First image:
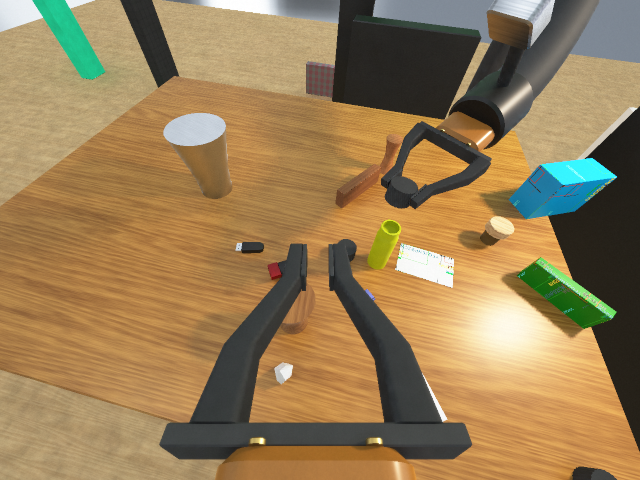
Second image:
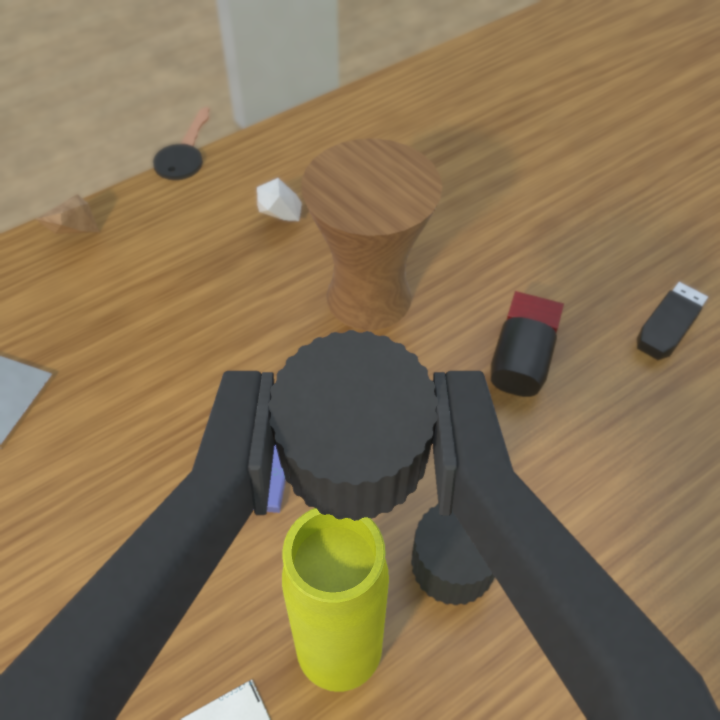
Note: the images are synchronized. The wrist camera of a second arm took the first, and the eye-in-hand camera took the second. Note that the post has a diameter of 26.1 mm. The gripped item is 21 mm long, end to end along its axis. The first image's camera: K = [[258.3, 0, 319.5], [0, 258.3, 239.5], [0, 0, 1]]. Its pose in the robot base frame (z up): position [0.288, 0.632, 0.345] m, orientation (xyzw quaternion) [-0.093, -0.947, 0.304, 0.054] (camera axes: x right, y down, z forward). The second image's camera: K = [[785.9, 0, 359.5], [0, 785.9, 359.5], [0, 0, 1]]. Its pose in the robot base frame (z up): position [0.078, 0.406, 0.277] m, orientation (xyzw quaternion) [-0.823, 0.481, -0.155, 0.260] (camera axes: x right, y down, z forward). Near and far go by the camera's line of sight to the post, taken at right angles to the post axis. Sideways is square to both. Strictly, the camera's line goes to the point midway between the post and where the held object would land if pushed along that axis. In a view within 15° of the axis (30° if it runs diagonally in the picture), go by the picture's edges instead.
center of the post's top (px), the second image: (333, 550)
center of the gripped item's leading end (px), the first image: (397, 199)
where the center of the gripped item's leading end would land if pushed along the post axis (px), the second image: (354, 539)
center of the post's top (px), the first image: (391, 227)
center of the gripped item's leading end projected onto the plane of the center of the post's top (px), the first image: (386, 225)

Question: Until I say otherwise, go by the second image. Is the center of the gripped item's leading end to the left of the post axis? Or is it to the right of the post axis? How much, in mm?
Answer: 5.2 mm right

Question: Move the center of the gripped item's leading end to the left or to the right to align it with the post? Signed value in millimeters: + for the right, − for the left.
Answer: -5.2

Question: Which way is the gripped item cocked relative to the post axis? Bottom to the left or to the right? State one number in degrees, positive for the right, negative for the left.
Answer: 1
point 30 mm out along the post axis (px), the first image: (398, 211)
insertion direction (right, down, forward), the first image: [-0.05, 0.59, 0.81]
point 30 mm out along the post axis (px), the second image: (330, 499)

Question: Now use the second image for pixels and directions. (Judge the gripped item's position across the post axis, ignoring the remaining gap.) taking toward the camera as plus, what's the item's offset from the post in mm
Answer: -2.9 mm
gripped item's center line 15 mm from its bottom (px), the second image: (353, 417)
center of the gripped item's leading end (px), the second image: (354, 447)
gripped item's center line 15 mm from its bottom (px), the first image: (402, 189)

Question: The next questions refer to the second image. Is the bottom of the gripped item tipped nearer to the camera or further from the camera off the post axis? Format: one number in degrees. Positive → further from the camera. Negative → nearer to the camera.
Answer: 7

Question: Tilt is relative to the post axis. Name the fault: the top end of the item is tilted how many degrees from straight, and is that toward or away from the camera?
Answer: 7 degrees toward the camera
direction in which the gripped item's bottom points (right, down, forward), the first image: [-0.14, 0.64, 0.75]
